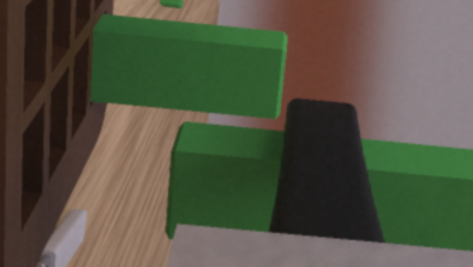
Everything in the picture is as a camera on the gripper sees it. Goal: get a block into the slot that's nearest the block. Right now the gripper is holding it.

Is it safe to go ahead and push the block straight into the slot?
Yes. It's lined up and straight, so slide it straight in.
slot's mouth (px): [33, 165]
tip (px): [172, 178]
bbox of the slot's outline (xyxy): [20, 100, 44, 232]
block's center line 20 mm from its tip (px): [295, 190]
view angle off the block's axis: 84°
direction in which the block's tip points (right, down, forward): [-0.99, -0.10, -0.03]
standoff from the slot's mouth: 22 mm
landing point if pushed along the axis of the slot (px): [33, 165]
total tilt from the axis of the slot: 0°
